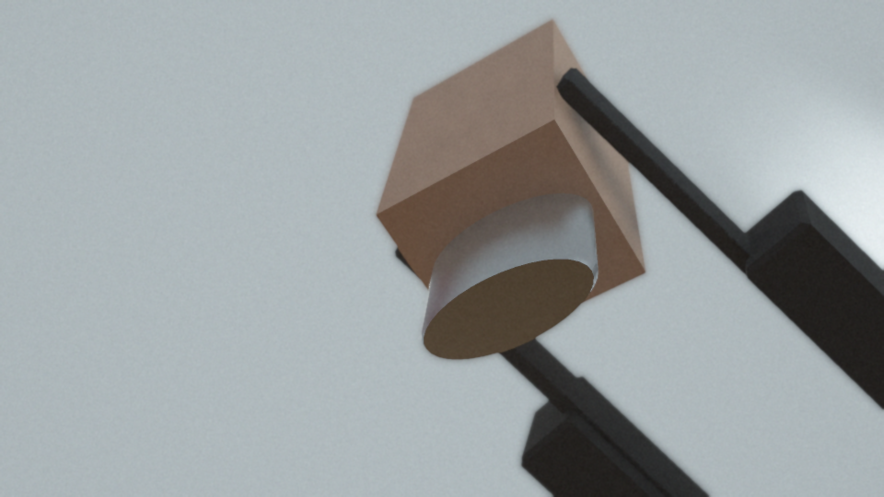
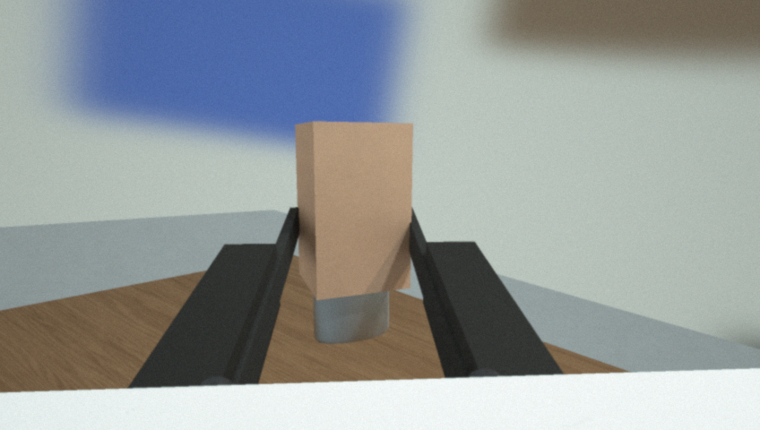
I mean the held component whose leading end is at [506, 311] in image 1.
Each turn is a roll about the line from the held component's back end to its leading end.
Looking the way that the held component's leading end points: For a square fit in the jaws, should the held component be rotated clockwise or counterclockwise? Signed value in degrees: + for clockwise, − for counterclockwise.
17

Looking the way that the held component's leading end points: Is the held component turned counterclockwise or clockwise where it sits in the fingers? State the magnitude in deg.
17° counterclockwise

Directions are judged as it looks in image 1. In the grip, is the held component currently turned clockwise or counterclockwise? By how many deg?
17° clockwise
